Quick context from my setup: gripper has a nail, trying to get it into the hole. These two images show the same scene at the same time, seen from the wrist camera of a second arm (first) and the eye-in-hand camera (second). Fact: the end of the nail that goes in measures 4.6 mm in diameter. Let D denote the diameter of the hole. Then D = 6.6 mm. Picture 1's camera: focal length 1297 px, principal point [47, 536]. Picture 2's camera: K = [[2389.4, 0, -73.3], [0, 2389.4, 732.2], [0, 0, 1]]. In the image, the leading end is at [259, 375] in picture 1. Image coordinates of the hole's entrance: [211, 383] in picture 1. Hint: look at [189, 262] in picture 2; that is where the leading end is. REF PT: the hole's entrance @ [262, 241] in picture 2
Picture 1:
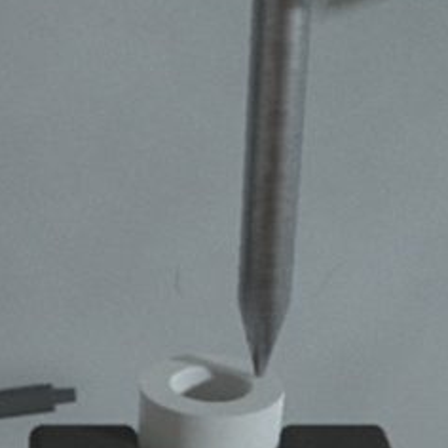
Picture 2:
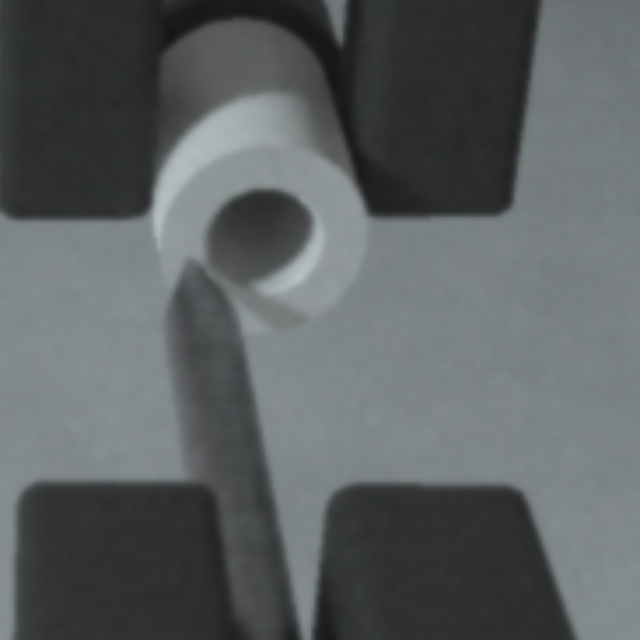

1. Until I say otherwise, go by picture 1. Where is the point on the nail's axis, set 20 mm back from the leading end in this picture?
[273, 141]
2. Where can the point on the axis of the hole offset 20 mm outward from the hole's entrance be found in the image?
[228, 152]
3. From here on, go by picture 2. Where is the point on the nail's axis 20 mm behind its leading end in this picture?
[224, 458]
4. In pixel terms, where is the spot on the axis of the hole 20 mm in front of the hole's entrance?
[300, 413]
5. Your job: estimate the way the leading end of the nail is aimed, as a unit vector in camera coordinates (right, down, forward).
[-0.01, -0.68, 0.74]
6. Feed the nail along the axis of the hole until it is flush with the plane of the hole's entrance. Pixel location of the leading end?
[189, 260]
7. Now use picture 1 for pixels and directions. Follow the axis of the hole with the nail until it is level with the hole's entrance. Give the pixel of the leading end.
[259, 377]
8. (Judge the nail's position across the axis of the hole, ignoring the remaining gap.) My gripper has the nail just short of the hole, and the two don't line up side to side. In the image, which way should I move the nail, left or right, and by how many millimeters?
Left, 4 mm
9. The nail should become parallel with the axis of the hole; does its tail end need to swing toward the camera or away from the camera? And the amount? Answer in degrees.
Toward, 4°
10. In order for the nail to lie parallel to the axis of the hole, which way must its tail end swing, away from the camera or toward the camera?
Toward
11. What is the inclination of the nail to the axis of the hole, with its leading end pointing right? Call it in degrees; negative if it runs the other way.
2
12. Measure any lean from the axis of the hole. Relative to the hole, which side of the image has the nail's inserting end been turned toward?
Right
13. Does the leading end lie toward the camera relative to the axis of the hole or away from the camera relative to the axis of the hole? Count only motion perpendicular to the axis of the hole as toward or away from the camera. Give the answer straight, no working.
Away
